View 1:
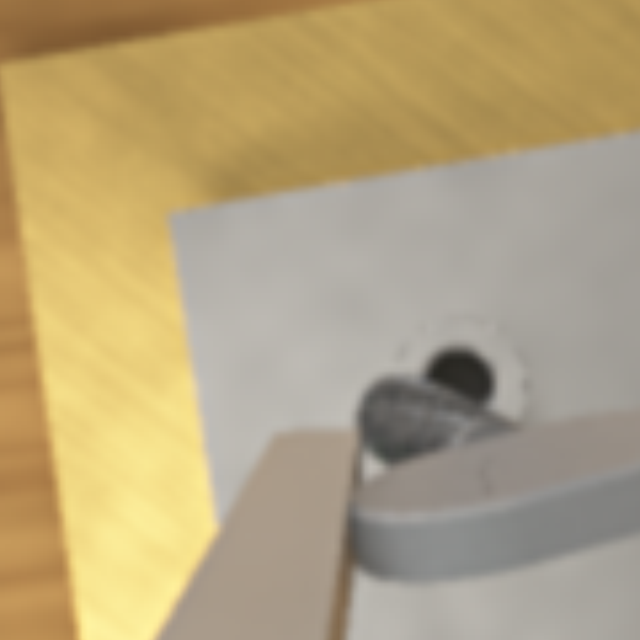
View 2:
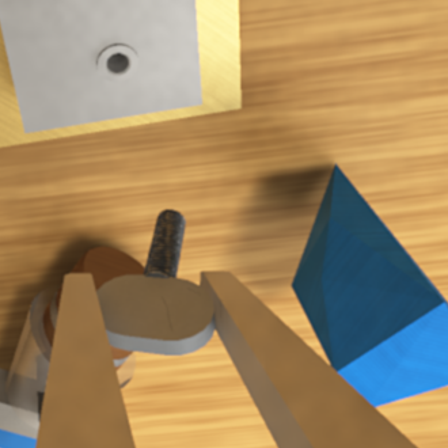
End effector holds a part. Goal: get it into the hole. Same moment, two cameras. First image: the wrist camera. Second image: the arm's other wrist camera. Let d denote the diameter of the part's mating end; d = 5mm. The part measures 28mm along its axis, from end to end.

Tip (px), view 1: (396, 417)
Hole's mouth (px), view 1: (459, 386)
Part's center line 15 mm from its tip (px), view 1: (486, 465)
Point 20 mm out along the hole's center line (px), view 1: (451, 416)
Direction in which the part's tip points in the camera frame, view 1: [-0.34, 0.06, 0.94]
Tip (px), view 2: (171, 220)
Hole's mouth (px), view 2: (117, 64)
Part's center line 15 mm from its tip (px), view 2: (158, 280)
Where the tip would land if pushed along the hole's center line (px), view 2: (125, 75)
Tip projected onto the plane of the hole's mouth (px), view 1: (432, 342)
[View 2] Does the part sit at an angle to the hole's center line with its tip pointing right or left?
Right
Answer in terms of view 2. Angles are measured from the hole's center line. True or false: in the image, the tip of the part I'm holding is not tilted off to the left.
True
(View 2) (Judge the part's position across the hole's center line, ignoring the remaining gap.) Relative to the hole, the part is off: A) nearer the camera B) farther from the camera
B
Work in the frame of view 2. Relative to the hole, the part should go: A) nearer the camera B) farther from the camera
A
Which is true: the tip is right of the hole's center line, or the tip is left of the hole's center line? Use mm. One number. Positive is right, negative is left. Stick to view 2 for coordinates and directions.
1
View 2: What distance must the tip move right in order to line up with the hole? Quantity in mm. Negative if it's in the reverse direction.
-1
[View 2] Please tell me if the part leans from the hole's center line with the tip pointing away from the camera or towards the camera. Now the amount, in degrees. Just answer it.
9 degrees away
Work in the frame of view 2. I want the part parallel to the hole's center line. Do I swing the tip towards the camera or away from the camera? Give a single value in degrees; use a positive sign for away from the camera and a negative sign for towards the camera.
-9
